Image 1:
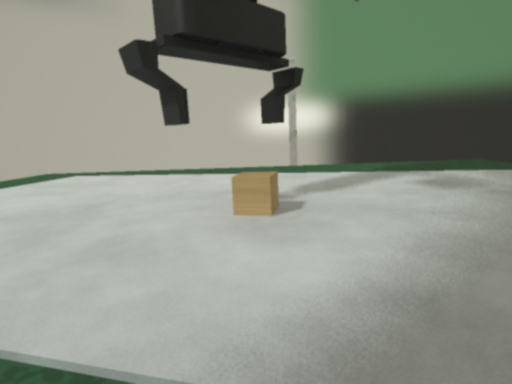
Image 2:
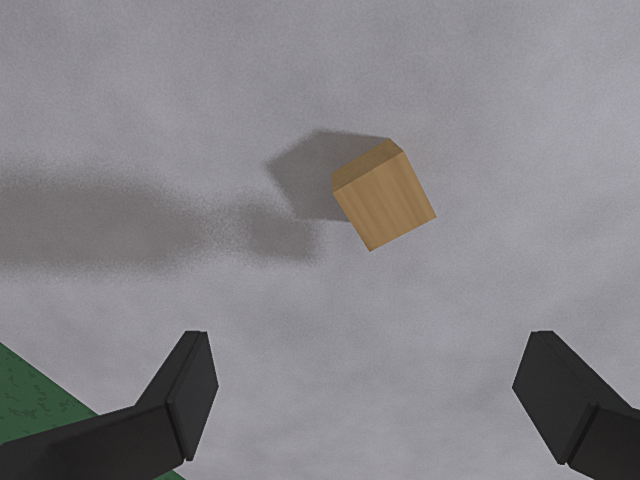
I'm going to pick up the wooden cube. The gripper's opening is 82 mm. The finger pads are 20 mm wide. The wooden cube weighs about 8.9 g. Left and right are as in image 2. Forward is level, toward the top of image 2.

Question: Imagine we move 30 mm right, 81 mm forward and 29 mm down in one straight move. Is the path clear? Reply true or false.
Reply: true
